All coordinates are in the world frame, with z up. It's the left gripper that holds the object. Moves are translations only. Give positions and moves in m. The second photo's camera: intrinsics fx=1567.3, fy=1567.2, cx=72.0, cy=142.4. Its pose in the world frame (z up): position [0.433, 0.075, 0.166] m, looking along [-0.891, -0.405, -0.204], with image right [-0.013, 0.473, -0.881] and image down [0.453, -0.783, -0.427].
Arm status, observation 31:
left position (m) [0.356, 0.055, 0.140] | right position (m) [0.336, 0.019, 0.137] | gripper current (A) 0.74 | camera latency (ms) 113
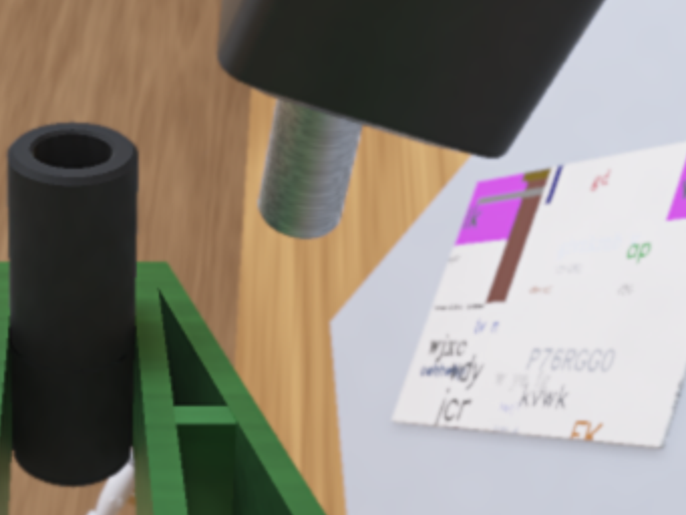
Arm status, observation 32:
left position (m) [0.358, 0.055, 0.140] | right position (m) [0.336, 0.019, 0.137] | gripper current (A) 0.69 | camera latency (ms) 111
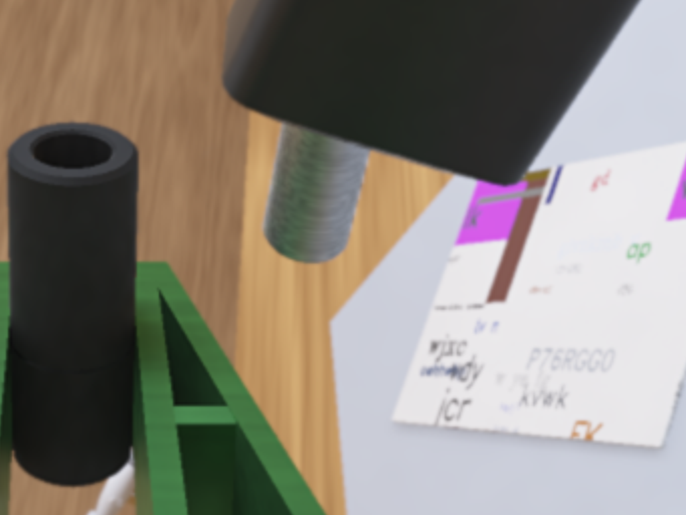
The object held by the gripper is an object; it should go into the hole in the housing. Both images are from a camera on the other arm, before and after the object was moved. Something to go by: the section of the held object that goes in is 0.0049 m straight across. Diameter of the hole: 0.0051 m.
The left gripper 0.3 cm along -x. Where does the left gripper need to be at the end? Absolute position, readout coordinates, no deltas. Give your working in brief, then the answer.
Now at [0.358, 0.055, 0.140]
Move by [-0.003, 0.000, 0.000]
x: 0.358 - 0.003 = 0.355
y: 0.055 + 0.000 = 0.055
z: 0.140 + 0.000 = 0.140
=> [0.355, 0.055, 0.140]

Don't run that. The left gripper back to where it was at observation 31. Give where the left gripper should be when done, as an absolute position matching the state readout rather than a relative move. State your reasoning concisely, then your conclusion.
Now at [0.358, 0.055, 0.140]
Move by [-0.002, 0.000, 0.000]
x: 0.358 - 0.002 = 0.356
y: 0.055 + 0.000 = 0.055
z: 0.140 + 0.000 = 0.140
=> [0.356, 0.055, 0.140]
